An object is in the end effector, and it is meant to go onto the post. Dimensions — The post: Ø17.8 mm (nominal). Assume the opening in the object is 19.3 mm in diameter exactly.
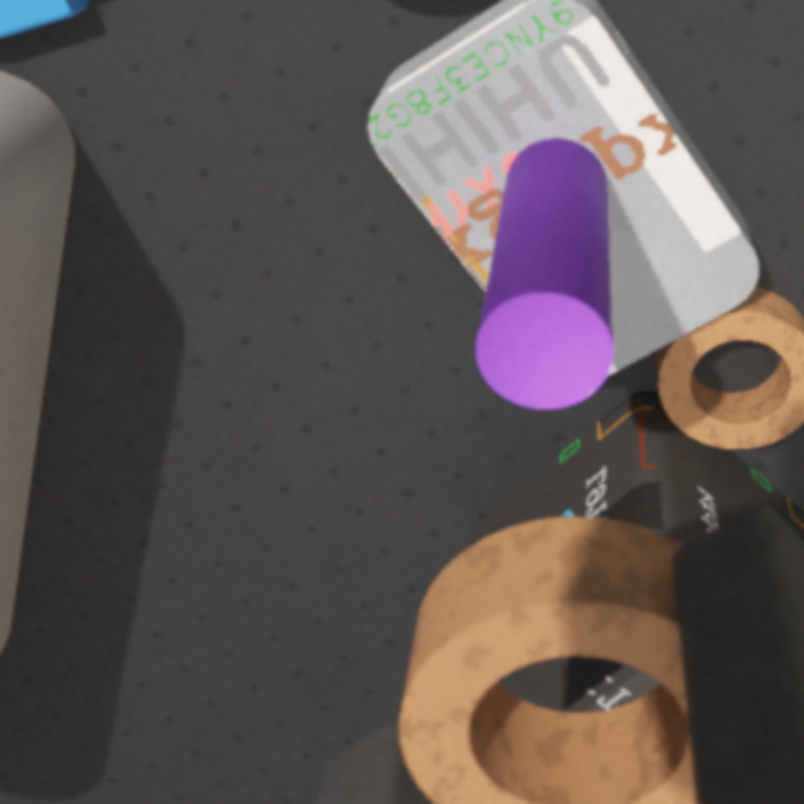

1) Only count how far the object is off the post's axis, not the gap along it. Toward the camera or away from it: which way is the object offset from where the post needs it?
Away
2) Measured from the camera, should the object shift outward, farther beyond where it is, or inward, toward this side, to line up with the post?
Inward
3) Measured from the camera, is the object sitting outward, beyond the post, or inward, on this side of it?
Outward
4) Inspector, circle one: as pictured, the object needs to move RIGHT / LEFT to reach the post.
Left
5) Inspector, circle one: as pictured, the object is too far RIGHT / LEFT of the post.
Right
